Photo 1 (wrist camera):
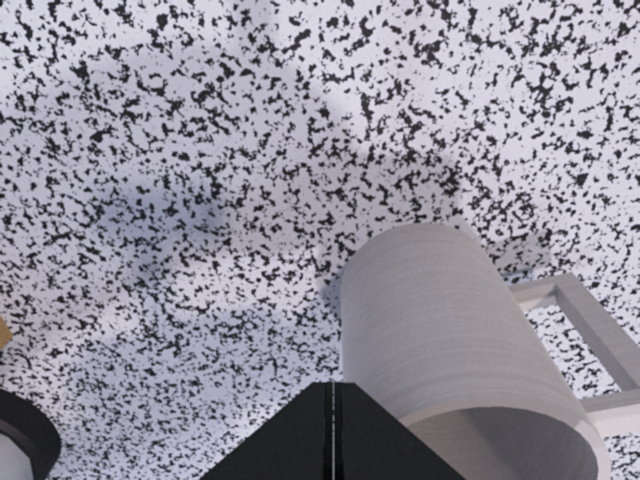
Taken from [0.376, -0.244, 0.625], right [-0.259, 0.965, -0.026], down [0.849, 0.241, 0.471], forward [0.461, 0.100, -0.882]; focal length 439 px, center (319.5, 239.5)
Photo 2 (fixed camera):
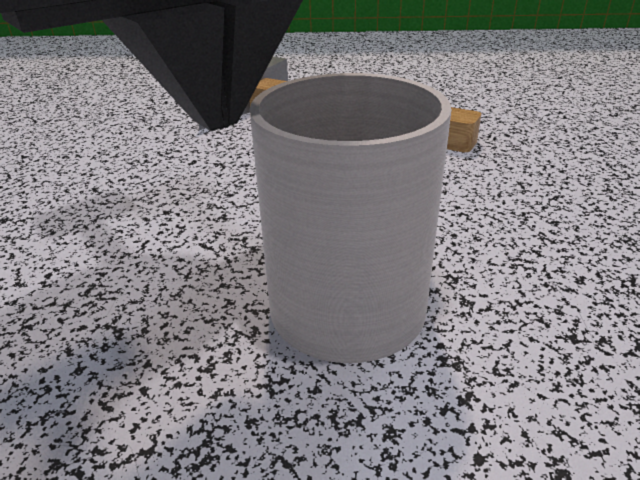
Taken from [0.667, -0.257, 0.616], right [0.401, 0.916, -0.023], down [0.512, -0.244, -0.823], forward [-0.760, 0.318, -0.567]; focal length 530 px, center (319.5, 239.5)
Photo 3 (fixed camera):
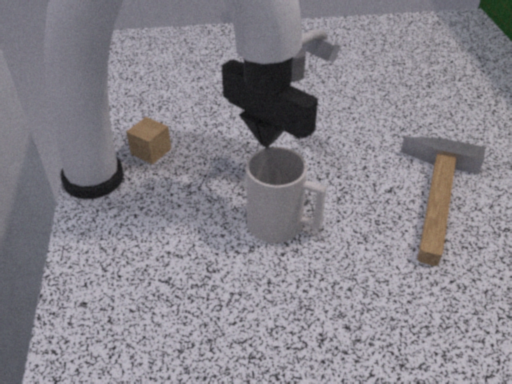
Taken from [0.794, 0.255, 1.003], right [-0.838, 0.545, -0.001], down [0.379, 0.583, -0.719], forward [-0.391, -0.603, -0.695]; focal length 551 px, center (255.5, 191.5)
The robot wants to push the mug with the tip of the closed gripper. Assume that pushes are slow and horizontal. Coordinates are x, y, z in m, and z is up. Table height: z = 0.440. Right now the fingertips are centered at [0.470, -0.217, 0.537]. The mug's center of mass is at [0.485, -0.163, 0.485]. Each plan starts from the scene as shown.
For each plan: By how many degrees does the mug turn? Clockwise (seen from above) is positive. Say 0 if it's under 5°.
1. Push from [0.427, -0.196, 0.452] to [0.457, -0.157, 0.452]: 21
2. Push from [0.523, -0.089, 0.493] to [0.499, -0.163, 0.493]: 52
